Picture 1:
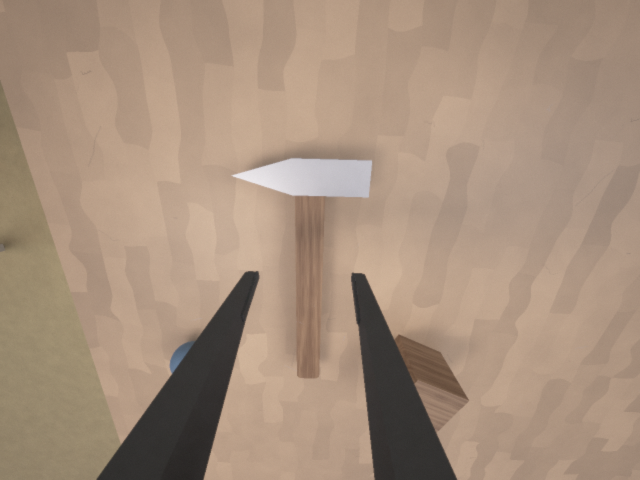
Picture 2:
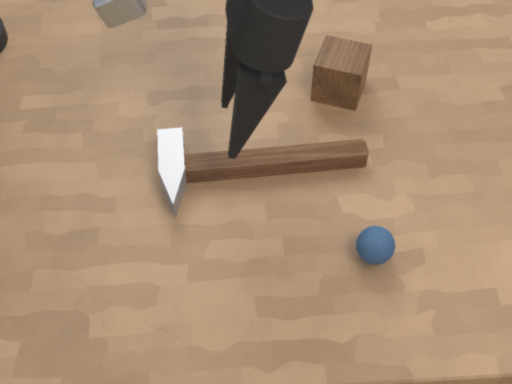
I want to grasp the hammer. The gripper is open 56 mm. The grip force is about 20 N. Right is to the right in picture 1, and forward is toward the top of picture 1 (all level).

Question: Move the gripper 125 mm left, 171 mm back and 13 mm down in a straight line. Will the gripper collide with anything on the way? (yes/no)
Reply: no
